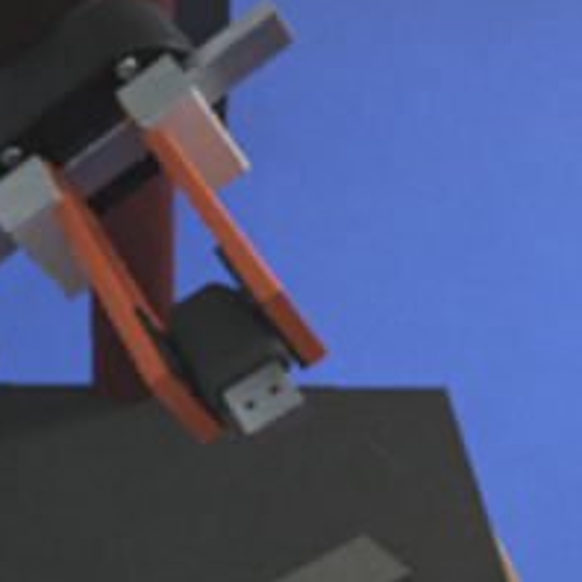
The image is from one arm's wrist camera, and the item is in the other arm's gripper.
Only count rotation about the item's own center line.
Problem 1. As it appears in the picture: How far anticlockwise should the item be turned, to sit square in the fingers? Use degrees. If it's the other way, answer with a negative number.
7
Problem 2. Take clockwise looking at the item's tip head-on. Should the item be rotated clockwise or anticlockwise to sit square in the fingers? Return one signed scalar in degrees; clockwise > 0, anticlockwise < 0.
-7
